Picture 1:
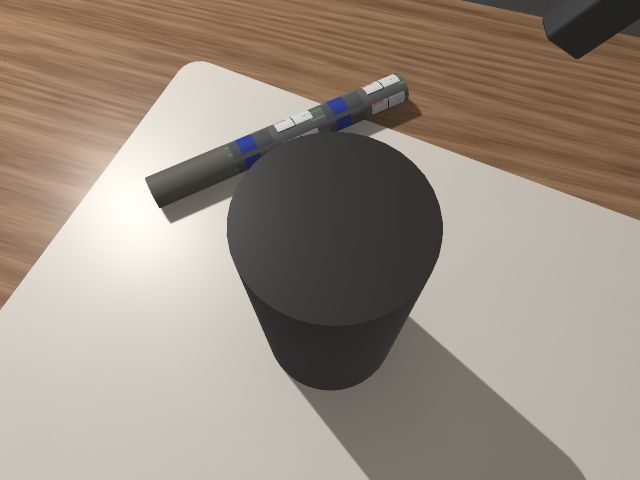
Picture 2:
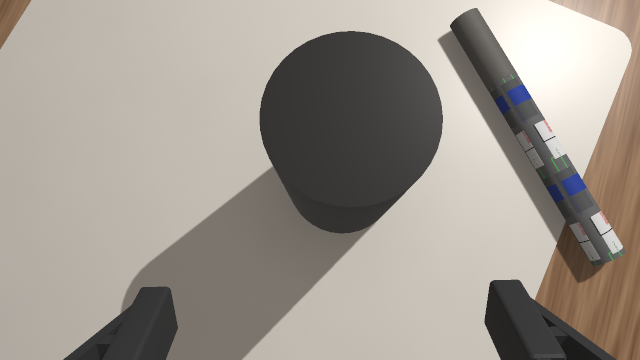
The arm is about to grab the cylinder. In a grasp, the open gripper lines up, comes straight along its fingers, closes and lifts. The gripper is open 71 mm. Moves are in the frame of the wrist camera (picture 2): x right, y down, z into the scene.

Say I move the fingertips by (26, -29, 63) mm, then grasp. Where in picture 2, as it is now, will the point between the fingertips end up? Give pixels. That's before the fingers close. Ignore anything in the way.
(398, 178)

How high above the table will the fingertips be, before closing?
76 mm

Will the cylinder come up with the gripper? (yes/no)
no
